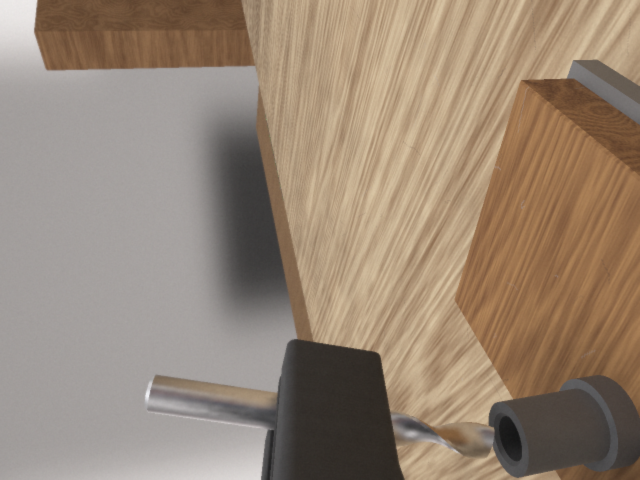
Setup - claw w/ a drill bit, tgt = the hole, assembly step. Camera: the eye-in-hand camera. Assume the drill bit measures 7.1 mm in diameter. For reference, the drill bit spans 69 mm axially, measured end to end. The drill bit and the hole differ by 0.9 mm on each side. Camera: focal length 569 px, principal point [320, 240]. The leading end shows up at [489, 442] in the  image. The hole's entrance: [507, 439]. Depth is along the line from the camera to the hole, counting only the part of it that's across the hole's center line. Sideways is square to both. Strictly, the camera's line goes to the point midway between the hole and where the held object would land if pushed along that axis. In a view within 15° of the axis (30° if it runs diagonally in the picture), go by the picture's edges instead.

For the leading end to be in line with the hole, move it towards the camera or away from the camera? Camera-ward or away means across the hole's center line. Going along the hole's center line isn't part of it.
towards
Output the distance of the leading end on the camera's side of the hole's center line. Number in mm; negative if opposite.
-1.8
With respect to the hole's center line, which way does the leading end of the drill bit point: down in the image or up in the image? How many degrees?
17° down
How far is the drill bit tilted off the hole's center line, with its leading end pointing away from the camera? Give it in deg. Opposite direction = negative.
0
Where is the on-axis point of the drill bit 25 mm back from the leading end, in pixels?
[370, 425]
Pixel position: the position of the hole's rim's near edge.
[517, 437]
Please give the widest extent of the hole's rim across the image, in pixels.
47
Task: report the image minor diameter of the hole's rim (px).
21
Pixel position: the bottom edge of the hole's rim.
[513, 462]
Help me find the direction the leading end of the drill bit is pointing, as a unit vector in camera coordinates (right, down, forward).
[0.98, 0.18, 0.10]
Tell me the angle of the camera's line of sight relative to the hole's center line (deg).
62
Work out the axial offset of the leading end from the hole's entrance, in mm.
3.2
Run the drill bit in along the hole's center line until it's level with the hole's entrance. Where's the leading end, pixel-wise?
[503, 439]
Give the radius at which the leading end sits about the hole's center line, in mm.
1.8
